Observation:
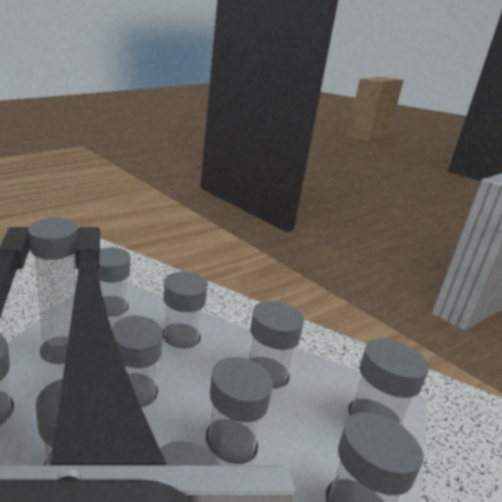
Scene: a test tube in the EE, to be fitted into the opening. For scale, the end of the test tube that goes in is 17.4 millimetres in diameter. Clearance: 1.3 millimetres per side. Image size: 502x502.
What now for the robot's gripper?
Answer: It's lined up and straight, so slide it straight in.
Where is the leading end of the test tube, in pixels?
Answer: x=59, y=334
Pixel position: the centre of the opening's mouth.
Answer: x=59, y=349
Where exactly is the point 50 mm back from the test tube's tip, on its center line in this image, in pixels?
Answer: x=54, y=243
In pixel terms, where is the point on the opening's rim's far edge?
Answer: x=59, y=336
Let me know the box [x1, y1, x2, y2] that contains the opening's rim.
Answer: [39, 336, 80, 364]
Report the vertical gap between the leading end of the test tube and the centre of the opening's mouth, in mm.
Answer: 9.7 mm
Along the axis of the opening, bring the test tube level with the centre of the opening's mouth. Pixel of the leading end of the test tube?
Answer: x=60, y=350
